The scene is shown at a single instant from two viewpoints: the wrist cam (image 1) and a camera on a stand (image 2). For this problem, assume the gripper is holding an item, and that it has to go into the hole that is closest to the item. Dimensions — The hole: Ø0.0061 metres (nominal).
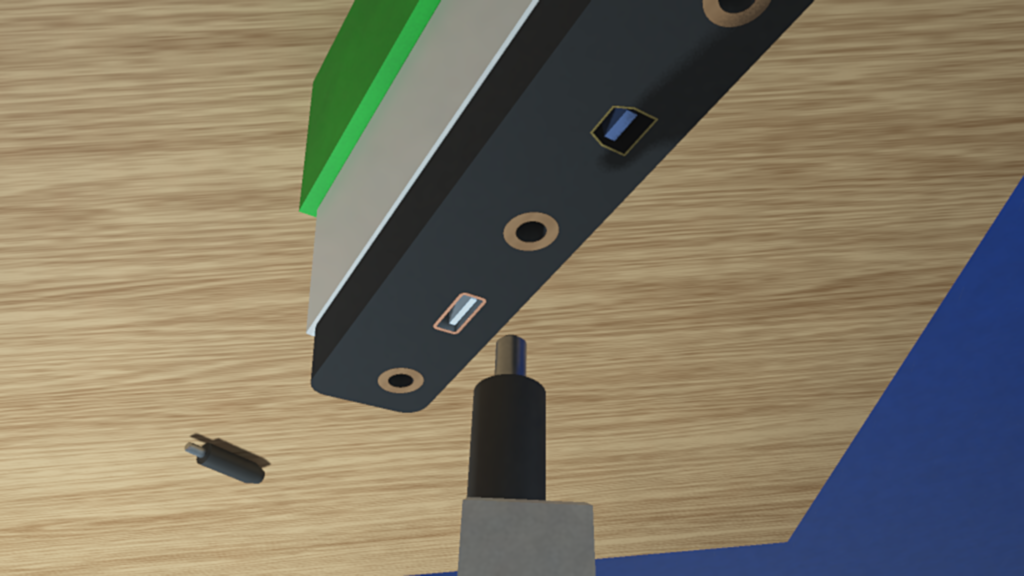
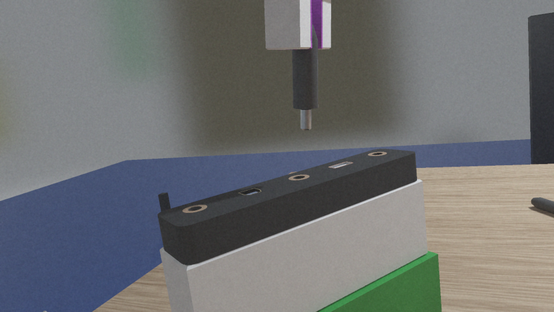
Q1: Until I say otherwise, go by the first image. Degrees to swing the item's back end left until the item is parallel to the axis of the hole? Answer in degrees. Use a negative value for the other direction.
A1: -6
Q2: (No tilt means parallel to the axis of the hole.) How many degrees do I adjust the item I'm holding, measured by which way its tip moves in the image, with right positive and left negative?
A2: -6°
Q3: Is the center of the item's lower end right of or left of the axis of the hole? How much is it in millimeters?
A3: Left, 6.0 mm
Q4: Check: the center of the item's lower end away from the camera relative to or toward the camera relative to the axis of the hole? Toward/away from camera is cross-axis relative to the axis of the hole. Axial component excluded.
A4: Away
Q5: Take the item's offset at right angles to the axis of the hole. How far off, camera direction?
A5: 2.0 mm too far from the camera.
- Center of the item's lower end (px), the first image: [511, 340]
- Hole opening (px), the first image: [531, 231]
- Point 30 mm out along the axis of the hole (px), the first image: [548, 359]
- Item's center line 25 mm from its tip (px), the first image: [507, 469]
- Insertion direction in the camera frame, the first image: [-0.09, -0.78, 0.63]
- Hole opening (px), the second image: [299, 177]
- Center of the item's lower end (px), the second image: [305, 129]
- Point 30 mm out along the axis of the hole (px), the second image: [291, 118]
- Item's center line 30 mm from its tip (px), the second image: [305, 68]
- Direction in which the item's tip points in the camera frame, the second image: [0.03, 0.97, 0.23]
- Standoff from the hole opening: 23.7 mm
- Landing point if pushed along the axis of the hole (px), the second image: [311, 175]
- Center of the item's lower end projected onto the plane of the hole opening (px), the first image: [501, 242]
